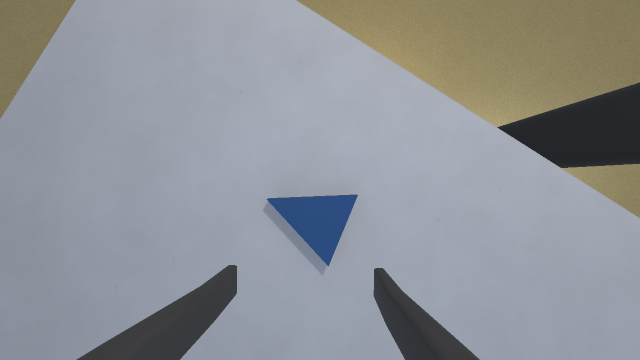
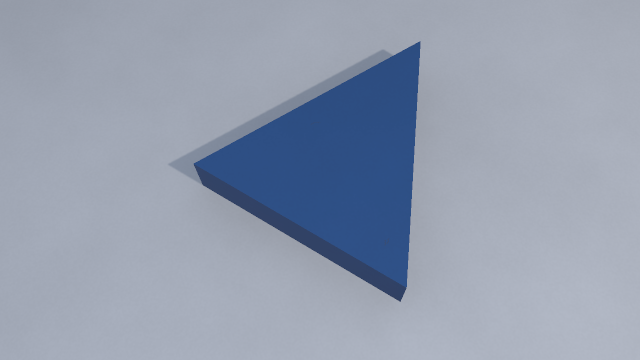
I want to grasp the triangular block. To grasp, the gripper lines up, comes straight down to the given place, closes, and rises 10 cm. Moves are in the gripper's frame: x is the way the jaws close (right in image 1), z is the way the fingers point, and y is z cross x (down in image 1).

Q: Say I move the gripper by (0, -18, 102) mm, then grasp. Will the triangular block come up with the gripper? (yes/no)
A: no
